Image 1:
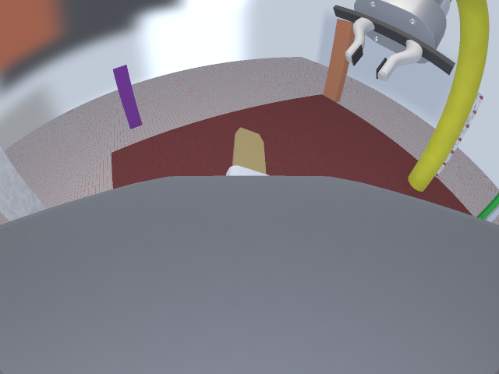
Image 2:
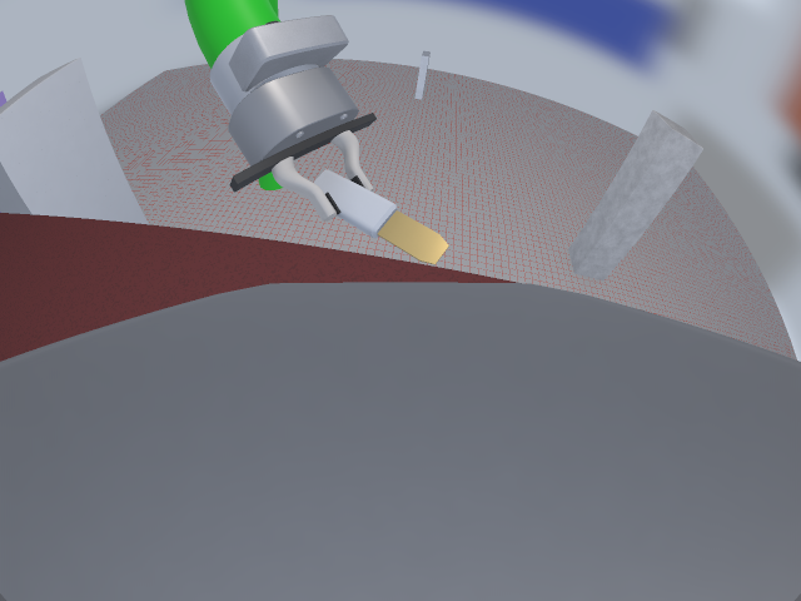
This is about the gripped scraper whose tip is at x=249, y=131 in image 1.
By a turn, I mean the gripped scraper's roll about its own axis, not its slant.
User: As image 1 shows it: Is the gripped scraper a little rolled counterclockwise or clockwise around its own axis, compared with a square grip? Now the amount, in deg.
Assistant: 24 degrees clockwise
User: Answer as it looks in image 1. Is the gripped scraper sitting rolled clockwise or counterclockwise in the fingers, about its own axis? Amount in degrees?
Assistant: 24 degrees clockwise
